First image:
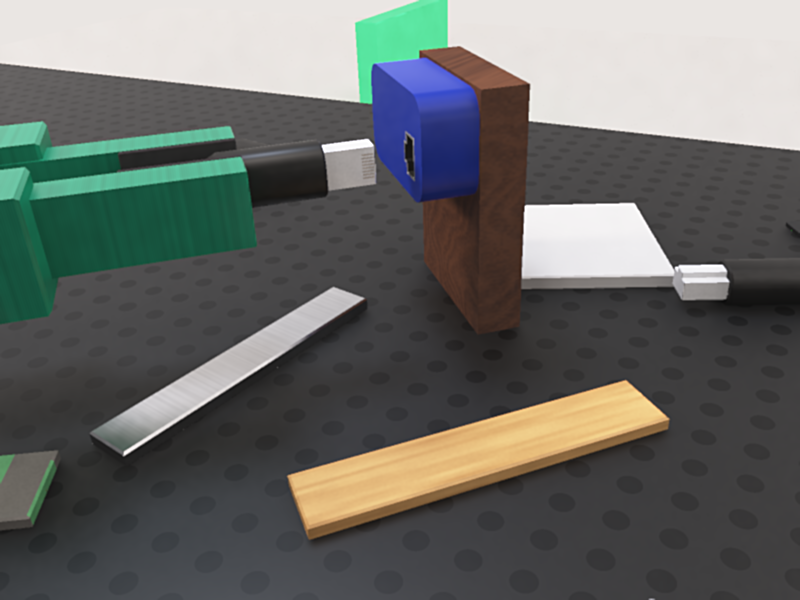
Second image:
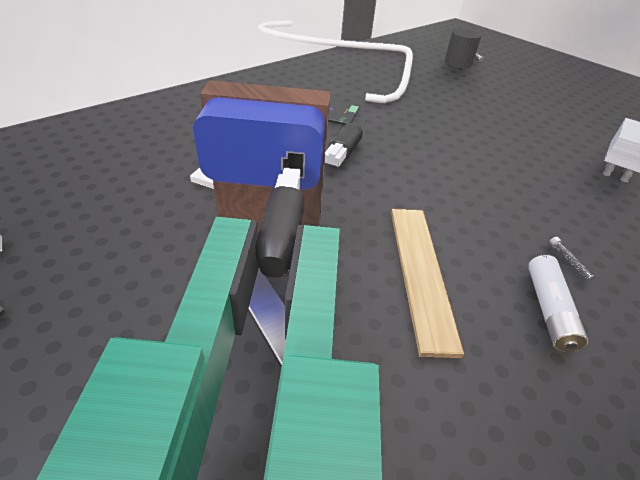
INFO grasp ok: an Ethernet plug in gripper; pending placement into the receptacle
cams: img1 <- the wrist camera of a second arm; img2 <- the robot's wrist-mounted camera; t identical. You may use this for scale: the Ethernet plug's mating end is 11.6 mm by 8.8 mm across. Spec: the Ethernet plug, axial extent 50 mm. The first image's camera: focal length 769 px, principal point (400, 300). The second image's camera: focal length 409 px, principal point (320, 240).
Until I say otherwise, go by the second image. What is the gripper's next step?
It's lined up and straight, so guide it straight in.
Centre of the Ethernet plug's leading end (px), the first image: (372, 161)
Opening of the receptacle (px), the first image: (410, 156)
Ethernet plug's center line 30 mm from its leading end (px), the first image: (271, 175)
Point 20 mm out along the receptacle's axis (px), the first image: (345, 165)
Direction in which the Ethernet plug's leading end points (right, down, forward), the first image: [0.96, -0.17, 0.23]
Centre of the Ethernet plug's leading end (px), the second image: (292, 180)
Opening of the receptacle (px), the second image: (295, 165)
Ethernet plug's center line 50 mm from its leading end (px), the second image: (272, 266)
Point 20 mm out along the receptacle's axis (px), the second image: (289, 191)
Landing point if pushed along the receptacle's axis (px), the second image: (295, 165)
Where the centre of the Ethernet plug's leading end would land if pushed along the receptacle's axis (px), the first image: (410, 156)
